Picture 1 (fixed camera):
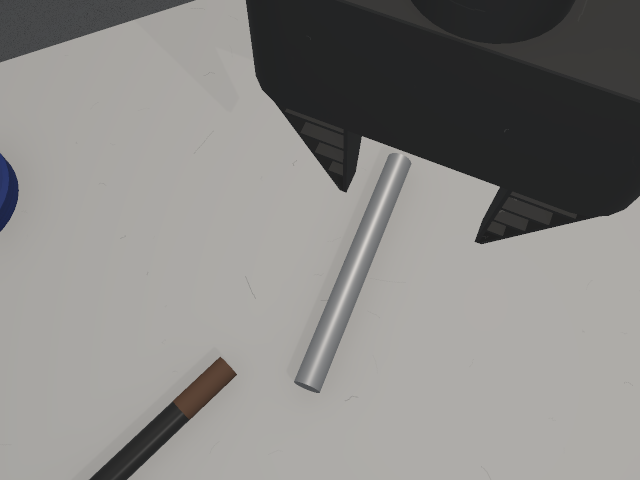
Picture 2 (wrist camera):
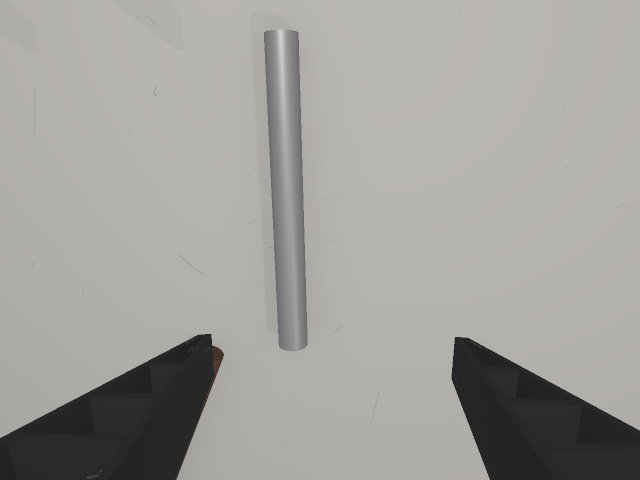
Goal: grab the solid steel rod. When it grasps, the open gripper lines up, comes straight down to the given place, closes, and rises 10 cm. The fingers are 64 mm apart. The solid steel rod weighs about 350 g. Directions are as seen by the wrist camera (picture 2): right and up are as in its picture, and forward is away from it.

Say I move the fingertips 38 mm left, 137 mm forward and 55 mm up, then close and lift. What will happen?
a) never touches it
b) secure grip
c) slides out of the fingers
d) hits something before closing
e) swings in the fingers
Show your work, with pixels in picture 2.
Open fingertips: (203, 198) and (314, 198)
Their height above the table: 8 mm
Way in: clear.
The fingers overlap it by 10 mm from their tips.
Width at the pads: 17 mm
Once gripped, the pads press on it head-on.
Weight: about 350 g
Center of mass: (287, 202), 2 mm horizontally from the middle of where it's gripped
The pads can hold that.
Answer: b

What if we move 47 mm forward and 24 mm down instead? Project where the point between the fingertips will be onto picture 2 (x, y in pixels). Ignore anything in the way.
(328, 388)

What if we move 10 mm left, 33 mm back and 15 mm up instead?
(286, 321)
